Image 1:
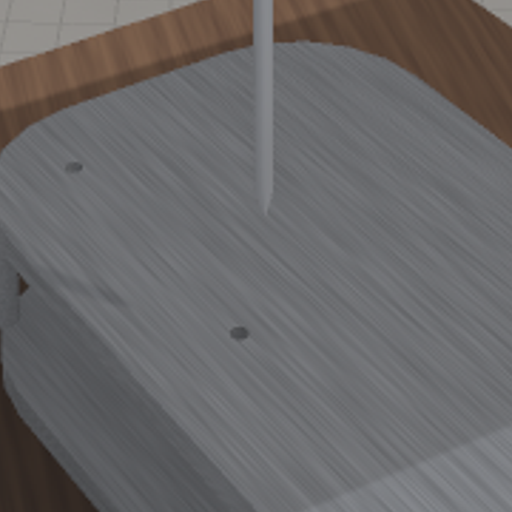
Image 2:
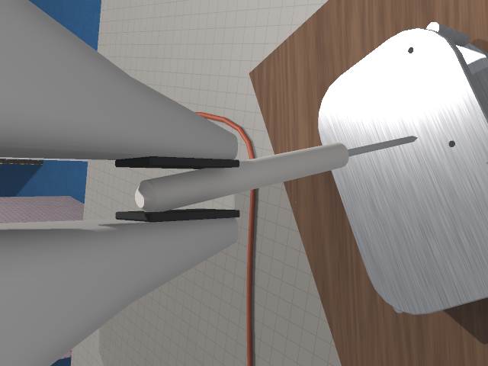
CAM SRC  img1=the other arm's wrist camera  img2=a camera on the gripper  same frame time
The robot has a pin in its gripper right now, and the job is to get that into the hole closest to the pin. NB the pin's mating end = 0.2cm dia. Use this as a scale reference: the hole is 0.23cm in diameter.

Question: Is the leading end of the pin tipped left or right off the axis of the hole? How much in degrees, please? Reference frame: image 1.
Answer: right, 2.2°

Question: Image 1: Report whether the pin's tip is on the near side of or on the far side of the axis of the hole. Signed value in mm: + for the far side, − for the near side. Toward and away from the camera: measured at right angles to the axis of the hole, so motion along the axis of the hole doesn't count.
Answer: -0.7

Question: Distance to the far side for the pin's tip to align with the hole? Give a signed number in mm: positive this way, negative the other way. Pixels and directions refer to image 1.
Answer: 0.7

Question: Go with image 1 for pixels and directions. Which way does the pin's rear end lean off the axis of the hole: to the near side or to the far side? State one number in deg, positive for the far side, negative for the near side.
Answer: 9.8

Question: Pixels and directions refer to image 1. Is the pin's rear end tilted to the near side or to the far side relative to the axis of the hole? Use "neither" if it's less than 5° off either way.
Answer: far side
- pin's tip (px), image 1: (264, 215)
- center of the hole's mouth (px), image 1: (239, 333)
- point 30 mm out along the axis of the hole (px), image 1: (245, 123)
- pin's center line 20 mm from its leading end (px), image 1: (263, 47)
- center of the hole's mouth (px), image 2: (451, 143)
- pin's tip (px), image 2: (417, 137)
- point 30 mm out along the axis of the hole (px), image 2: (402, 138)
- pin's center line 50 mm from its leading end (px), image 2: (314, 160)
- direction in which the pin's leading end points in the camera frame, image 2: [0.74, -0.17, 0.64]
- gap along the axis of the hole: 18.2 mm
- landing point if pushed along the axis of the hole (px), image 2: (446, 140)
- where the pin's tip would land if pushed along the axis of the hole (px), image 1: (259, 337)
